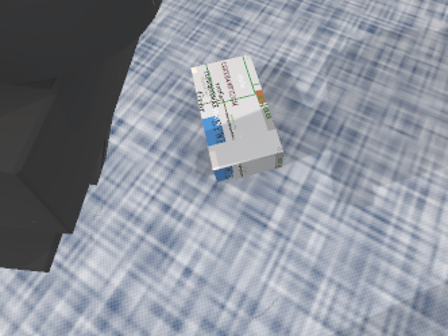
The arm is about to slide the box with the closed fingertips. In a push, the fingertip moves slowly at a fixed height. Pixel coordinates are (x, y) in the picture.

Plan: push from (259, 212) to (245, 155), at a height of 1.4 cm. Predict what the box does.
It slides along with almost no turn.
